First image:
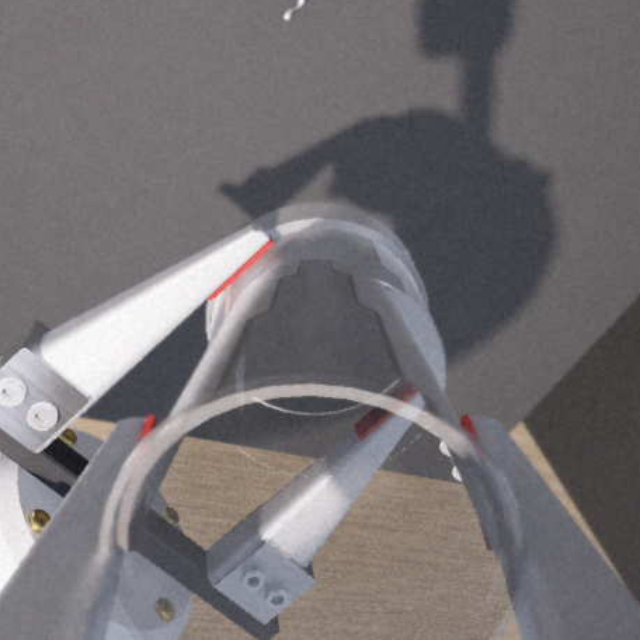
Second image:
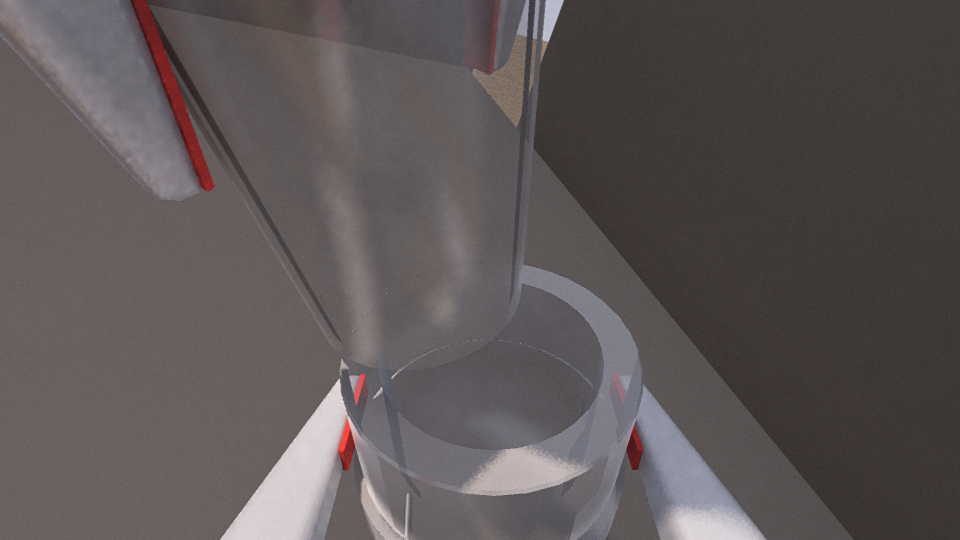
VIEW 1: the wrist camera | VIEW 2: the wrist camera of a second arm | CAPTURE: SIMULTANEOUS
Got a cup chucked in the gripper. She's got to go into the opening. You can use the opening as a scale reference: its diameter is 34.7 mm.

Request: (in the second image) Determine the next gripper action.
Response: Swing the cup's tail end 5° right, pivoting on its tip. Shift the cup 10.6 mm right and 7.1 mm toward the camera. Then slide it straight in.

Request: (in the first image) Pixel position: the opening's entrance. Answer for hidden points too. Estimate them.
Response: (326, 382)

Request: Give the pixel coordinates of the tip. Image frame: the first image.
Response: (315, 343)

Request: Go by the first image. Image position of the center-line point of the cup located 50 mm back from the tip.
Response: (310, 558)

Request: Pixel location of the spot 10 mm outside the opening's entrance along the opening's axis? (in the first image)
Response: (330, 414)

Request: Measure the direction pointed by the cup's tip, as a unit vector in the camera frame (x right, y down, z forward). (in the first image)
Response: [0.04, -0.35, 0.93]

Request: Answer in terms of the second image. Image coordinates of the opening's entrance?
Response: (490, 349)

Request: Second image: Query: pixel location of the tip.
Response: (420, 291)

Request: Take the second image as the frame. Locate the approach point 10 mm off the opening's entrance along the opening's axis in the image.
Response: (491, 302)

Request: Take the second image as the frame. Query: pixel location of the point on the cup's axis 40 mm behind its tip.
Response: (358, 14)

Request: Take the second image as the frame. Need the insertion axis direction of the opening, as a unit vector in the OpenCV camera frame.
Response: [0.00, 0.79, 0.62]

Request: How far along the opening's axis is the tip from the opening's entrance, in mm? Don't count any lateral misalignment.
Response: 6.7 mm

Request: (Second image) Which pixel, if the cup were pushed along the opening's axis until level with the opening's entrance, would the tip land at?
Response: (423, 321)

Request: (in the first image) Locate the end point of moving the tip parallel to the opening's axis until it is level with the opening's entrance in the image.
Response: (313, 325)

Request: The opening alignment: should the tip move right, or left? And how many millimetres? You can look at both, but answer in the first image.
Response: Right, 1.0 mm
